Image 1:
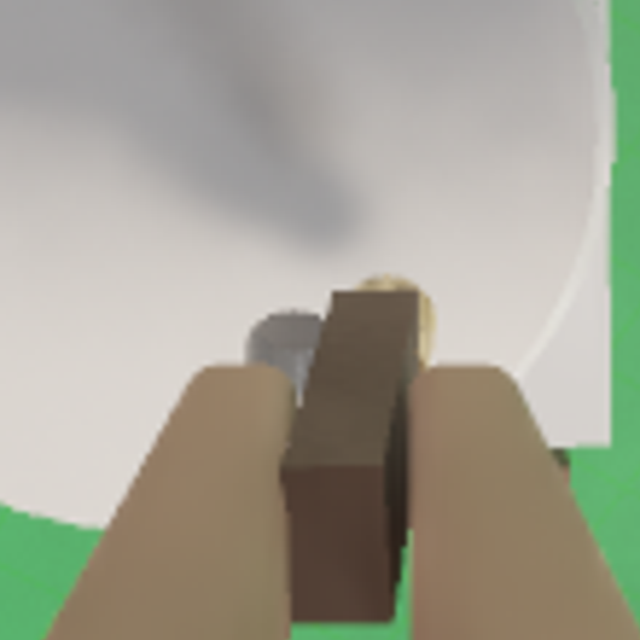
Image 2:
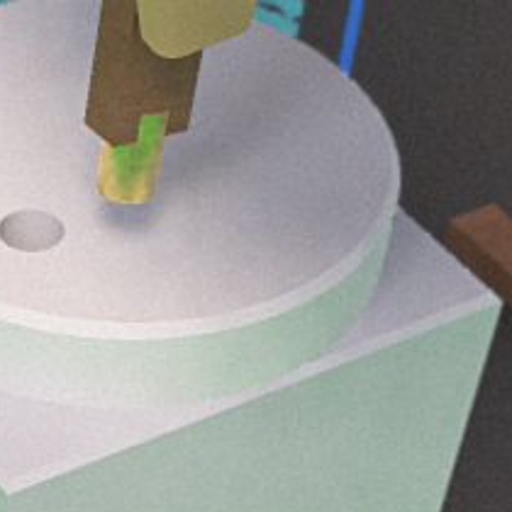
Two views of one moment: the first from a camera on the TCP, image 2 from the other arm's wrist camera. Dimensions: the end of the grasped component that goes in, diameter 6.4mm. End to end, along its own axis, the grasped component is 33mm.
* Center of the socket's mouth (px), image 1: [294, 354]
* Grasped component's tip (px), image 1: [389, 318]
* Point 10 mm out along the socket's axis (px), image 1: [288, 428]
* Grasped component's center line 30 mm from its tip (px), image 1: [342, 521]
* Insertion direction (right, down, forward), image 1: [0.00, -0.41, 0.91]
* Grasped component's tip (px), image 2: [125, 188]
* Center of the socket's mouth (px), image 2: [30, 230]
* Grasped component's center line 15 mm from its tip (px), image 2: [148, 52]
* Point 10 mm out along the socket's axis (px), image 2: [35, 152]
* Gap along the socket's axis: 7.7 mm
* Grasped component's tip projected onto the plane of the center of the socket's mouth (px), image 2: [119, 248]
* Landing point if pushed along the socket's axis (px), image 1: [389, 265]
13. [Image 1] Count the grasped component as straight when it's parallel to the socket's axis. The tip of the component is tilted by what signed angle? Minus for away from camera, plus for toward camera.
-7°
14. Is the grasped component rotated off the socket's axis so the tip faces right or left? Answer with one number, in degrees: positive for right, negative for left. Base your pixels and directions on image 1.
5
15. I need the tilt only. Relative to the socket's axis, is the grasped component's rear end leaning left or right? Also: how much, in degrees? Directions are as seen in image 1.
Left, 5°
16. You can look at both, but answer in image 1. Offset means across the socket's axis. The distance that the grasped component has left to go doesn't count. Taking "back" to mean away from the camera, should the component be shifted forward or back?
back
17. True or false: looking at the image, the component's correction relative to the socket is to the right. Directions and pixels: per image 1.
False
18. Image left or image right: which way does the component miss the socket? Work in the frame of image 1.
Image right
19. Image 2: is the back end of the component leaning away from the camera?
yes
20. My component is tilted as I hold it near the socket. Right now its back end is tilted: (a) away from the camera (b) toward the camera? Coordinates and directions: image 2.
a
